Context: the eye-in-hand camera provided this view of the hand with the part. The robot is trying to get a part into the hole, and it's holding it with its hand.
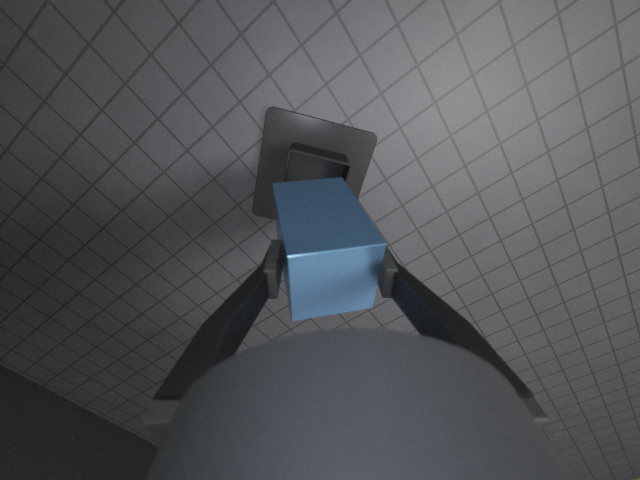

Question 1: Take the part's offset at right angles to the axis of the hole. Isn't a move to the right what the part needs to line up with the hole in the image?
Yes
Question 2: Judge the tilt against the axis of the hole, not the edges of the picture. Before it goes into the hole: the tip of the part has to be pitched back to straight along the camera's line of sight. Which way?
Away from the lens
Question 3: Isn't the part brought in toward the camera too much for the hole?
No
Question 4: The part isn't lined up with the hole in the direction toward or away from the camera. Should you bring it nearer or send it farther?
Nearer
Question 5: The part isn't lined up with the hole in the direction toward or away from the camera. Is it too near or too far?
Too far
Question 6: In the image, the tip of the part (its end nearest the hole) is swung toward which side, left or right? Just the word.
left
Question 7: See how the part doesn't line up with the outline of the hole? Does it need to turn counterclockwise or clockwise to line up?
clockwise
